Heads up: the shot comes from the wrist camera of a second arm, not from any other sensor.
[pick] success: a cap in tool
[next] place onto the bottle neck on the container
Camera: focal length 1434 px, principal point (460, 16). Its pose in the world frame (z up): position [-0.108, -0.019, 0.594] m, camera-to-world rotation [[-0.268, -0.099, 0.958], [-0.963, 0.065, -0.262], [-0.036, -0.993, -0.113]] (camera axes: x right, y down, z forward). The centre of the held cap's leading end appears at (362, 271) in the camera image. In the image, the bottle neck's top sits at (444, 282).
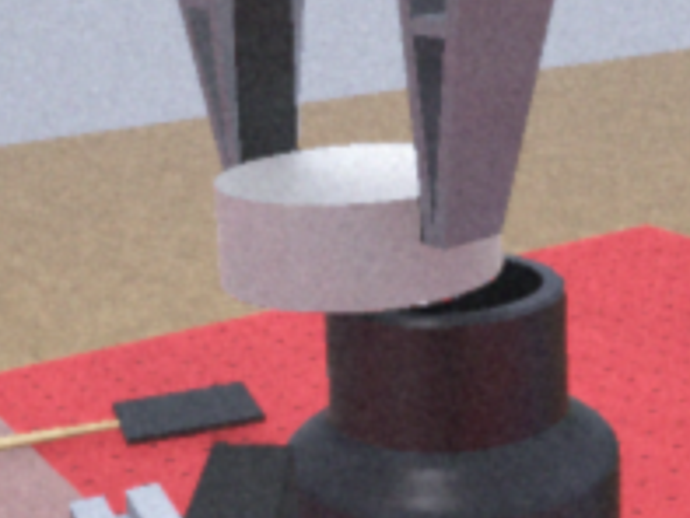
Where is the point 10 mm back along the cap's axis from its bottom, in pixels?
(358, 195)
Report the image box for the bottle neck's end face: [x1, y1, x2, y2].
[328, 250, 561, 320]
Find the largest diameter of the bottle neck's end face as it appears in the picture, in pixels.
233 px
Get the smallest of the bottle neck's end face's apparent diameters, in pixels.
69 px
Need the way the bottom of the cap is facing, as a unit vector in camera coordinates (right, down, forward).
[0.05, 0.99, 0.10]
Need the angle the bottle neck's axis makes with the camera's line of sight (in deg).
73 degrees
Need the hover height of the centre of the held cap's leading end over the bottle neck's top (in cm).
0.40 cm
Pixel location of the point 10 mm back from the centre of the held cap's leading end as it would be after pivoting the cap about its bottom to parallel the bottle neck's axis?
(359, 195)
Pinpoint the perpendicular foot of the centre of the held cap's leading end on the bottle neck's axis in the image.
(443, 253)
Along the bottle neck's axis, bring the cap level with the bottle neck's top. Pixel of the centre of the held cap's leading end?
(363, 301)
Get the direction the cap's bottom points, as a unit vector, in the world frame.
[-0.02, -0.01, -1.00]
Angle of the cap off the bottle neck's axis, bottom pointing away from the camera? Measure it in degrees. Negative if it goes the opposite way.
-1
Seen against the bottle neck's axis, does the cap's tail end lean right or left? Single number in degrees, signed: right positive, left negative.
-1
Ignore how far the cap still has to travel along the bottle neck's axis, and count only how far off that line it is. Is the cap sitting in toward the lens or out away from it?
in
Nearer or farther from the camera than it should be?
nearer
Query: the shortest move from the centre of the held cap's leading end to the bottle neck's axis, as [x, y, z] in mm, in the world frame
[3.9, -11.9, 0.0]
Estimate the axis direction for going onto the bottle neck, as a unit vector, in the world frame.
[0.00, 0.00, -1.00]
